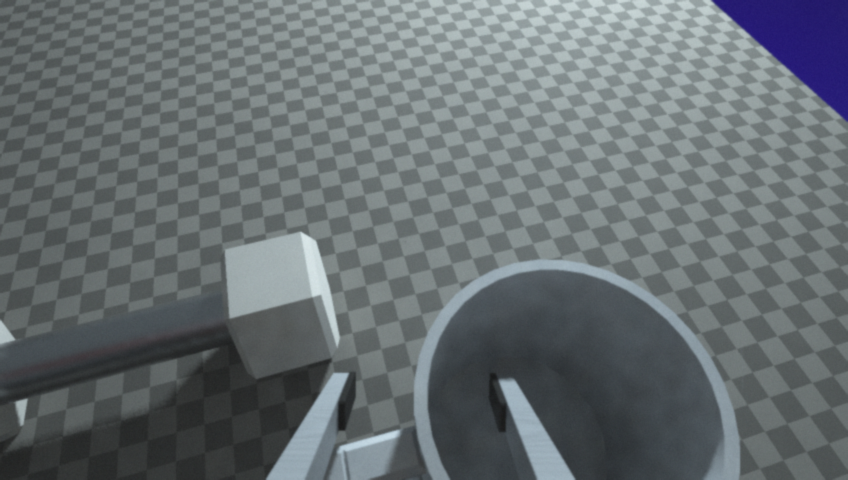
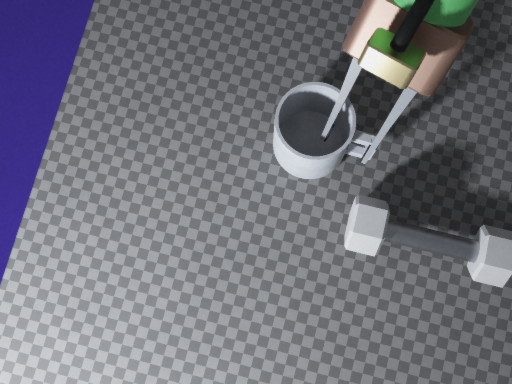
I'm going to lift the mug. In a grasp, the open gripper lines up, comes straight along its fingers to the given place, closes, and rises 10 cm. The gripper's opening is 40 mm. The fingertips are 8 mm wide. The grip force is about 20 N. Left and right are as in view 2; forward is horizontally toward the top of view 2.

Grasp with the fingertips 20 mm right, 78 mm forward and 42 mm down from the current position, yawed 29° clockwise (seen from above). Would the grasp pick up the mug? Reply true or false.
false

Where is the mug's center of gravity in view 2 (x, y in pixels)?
(317, 136)
